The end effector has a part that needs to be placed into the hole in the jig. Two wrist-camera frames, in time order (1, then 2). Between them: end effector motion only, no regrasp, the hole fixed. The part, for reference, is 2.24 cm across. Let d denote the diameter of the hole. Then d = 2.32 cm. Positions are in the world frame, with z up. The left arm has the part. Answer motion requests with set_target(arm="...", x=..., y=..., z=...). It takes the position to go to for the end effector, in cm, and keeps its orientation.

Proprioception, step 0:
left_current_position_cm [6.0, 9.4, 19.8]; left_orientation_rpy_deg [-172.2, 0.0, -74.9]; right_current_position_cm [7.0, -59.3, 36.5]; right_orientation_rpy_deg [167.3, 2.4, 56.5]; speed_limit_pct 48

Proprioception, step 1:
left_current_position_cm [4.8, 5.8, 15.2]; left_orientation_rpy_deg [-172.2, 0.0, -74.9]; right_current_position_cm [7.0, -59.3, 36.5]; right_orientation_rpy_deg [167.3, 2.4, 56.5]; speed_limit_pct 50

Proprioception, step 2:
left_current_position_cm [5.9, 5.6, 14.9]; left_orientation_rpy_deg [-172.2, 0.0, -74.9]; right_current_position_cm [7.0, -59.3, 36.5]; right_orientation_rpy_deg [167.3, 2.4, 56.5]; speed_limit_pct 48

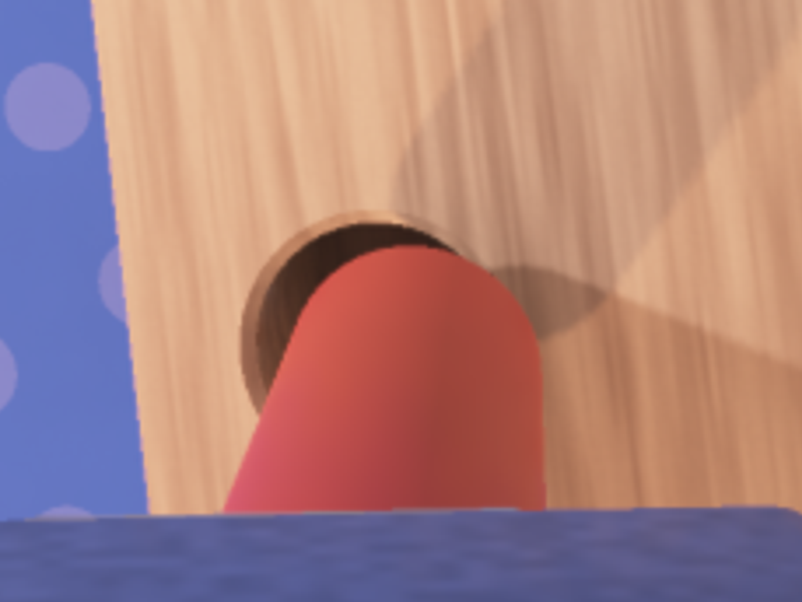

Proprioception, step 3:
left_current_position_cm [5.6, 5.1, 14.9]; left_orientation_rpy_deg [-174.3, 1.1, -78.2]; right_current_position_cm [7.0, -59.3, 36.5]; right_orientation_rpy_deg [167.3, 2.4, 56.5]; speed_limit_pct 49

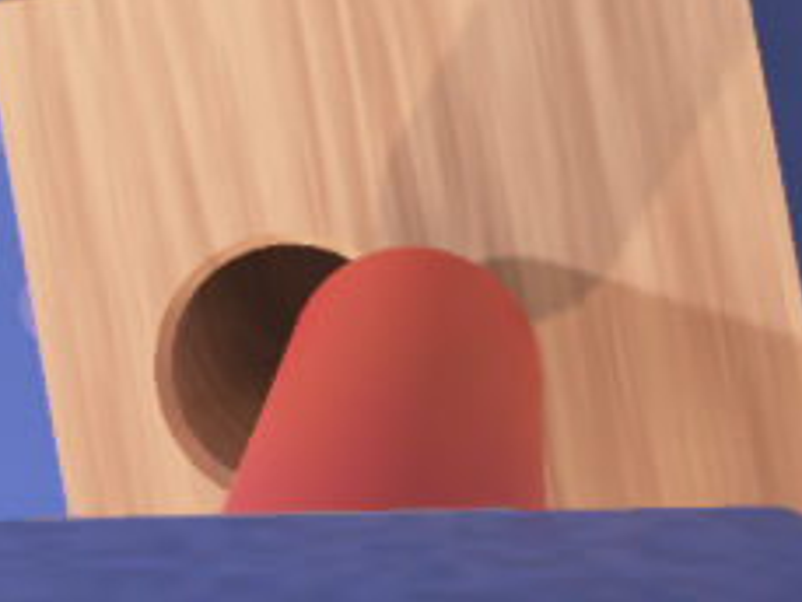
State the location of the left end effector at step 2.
[5.9, 5.6, 14.9]

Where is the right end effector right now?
[7.0, -59.3, 36.5]
